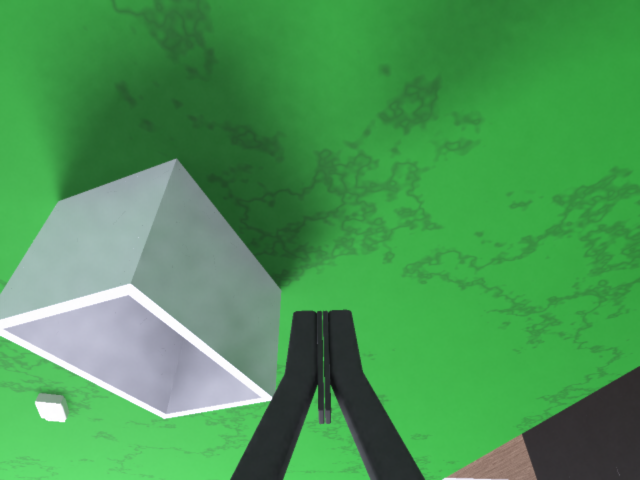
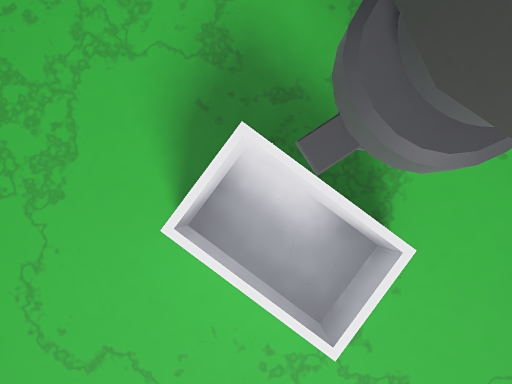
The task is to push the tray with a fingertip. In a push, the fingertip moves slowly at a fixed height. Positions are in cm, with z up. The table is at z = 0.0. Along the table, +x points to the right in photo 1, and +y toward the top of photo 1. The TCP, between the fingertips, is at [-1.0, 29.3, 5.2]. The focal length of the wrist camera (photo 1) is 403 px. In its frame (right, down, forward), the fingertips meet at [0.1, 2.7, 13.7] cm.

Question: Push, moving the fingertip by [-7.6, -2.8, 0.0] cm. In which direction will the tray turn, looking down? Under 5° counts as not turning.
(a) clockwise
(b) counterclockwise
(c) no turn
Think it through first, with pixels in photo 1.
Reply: The push goes from [322, 319] to [127, 361].
In photo 1, it goes mostly left.
The center of mass is at [172, 294]. Projected to the push's height, it's at [155, 355].
The push's line passes through the center of mass.
Pushing left, through the center of mass, slides it with almost no turn.
Answer: c
